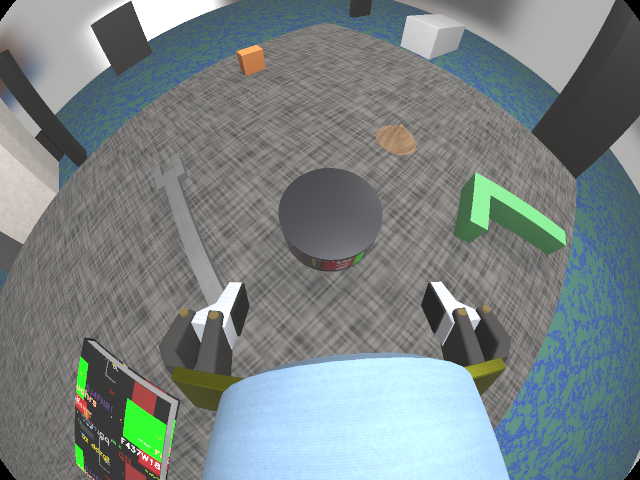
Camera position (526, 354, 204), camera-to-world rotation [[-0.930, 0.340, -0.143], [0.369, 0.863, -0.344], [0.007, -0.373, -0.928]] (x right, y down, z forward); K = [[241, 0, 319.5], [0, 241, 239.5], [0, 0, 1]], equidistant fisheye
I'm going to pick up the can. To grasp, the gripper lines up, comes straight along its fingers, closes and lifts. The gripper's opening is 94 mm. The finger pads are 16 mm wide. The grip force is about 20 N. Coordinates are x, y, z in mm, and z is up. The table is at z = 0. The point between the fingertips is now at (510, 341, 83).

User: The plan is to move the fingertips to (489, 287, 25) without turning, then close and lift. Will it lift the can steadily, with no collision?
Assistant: Yes.

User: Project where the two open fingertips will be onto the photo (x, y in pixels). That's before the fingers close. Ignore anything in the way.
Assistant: (272, 235) and (386, 236)

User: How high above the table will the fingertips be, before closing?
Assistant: 25 mm

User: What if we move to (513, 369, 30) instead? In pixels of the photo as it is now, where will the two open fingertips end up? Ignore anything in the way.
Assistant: (276, 344) and (406, 341)

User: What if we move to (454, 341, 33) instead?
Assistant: (339, 278) and (453, 275)
